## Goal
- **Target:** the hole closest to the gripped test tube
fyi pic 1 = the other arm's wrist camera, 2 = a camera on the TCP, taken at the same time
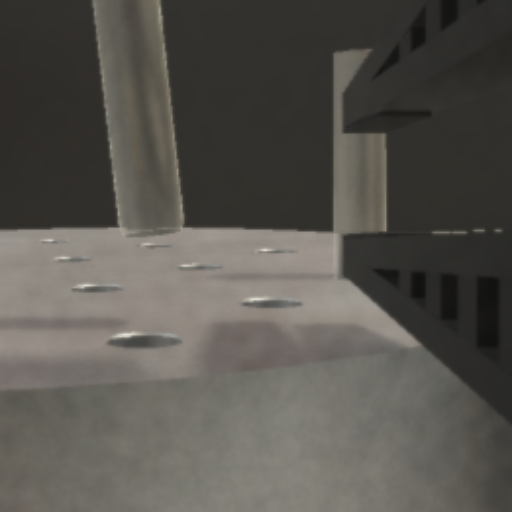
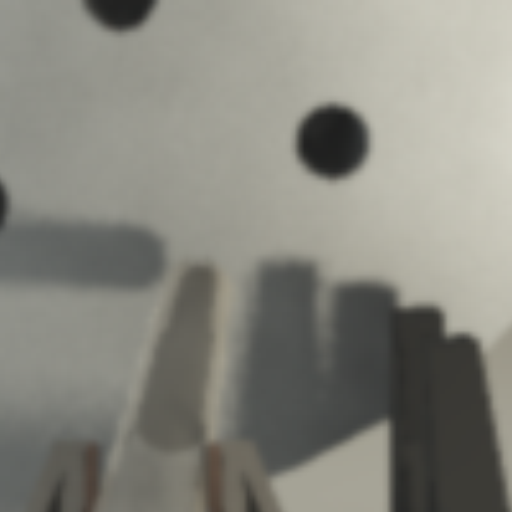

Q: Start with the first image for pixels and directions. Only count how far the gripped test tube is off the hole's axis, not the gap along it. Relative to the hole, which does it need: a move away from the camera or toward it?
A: toward
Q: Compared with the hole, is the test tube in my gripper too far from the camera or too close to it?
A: It's too far from the camera.
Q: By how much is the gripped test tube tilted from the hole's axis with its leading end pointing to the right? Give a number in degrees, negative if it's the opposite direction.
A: 5
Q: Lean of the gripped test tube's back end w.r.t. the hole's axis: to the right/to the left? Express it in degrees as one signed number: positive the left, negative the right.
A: 5
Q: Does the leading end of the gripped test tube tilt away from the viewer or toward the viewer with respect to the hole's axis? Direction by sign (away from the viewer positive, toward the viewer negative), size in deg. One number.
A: 1
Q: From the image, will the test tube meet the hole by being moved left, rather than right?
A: Yes
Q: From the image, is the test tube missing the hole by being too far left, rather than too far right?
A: No
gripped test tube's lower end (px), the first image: x=152, y=233
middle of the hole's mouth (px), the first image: x=143, y=340
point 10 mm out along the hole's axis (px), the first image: x=141, y=257
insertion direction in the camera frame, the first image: [0.03, 0.99, 0.10]
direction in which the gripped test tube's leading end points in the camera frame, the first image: [0.12, 0.99, 0.11]
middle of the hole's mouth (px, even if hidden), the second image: x=183, y=350
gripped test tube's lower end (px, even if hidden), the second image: x=197, y=290
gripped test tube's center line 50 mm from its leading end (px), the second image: x=160, y=464
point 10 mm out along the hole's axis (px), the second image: x=185, y=377
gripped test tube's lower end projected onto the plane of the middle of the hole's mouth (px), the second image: x=194, y=264
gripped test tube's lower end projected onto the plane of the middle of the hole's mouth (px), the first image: x=154, y=323
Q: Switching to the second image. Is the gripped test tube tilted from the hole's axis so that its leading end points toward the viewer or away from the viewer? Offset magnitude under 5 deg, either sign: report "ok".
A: ok
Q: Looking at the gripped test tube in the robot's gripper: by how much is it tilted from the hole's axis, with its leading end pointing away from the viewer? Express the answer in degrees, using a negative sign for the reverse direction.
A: -1
